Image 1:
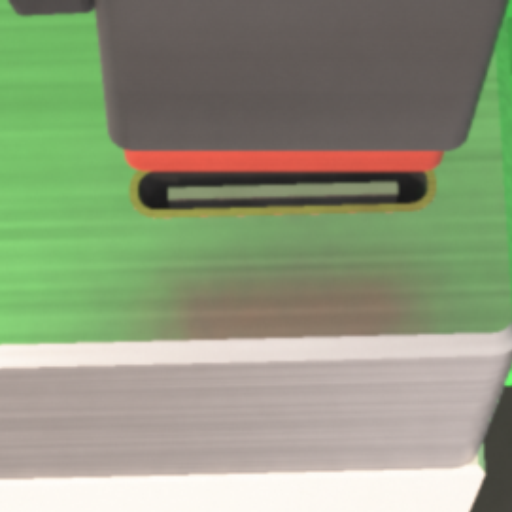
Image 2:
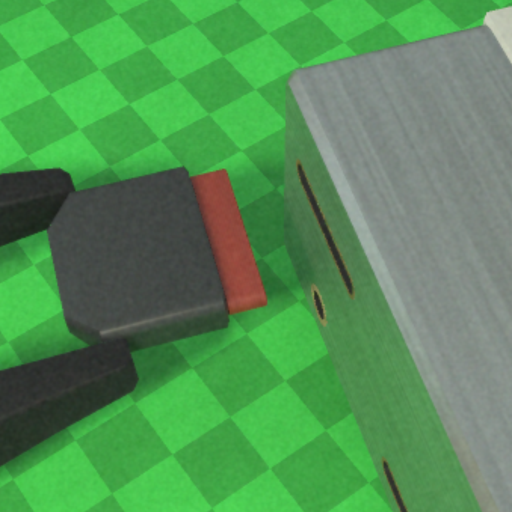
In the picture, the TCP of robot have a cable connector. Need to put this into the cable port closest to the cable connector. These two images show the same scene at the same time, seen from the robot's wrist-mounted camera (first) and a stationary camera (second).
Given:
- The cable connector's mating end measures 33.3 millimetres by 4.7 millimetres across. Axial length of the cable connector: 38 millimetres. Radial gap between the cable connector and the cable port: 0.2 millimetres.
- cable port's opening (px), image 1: (282, 187)
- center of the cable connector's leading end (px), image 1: (284, 152)
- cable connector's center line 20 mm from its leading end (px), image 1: (295, 35)
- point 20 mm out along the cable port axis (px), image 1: (282, 94)
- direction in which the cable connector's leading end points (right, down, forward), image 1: [-0.04, 0.28, 0.96]
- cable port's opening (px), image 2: (324, 227)
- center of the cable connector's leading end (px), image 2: (245, 234)
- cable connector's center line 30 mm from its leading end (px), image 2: (97, 271)
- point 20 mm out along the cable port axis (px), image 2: (231, 252)
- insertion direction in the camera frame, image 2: [0.94, -0.27, 0.20]
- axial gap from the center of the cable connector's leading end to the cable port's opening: 16.9 mm
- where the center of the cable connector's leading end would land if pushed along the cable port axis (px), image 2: (325, 213)
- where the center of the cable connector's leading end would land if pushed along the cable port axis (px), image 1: (283, 225)

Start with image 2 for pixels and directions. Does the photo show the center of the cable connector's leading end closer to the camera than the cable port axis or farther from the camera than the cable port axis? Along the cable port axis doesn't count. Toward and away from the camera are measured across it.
closer

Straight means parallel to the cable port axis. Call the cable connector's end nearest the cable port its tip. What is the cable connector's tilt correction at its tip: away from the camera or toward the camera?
The tip needs 4° away from the camera.

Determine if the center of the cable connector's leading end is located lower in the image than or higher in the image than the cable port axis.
higher

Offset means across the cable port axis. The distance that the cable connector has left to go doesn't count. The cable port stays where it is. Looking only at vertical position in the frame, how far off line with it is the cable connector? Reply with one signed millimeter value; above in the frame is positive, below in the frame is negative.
+2.7 mm
